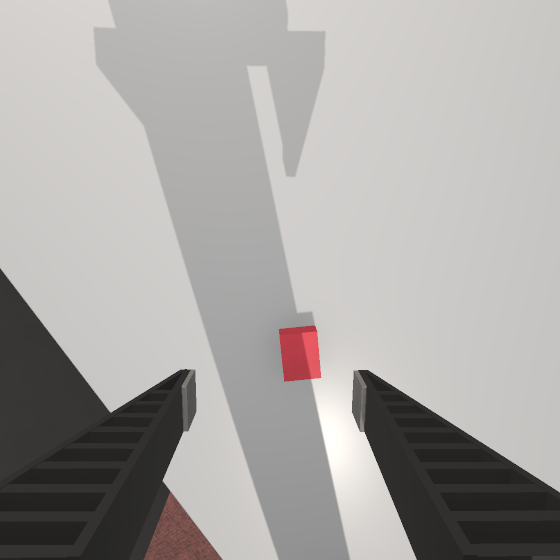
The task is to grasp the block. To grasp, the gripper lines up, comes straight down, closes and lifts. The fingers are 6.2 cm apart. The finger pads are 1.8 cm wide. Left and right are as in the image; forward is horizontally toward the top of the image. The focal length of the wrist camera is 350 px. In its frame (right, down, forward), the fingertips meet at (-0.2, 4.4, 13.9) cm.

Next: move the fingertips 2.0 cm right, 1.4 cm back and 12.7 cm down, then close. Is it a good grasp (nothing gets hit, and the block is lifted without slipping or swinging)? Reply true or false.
true
